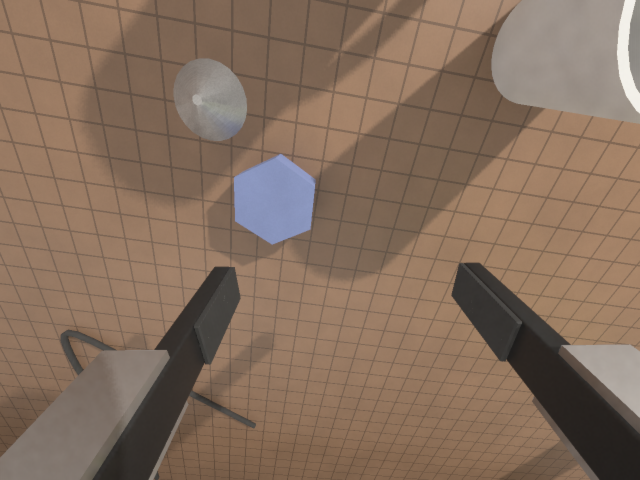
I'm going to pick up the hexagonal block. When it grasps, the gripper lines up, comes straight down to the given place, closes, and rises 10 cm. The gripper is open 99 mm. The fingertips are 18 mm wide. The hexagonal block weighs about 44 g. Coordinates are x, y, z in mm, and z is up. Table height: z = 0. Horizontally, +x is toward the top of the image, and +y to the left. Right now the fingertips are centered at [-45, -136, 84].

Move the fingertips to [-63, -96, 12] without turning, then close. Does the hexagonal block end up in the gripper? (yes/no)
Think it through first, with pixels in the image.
Open fingertips: [216, 246] and [348, 243]
Their height above the table: 12 mm
Way in: clear.
The fingers overlap it by 10 mm from their tips.
They only catch its edge, so the first finger pushes it aside.
Answer: no

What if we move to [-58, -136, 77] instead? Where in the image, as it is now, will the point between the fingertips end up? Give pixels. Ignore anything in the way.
[343, 294]

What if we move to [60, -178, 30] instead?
[433, 30]
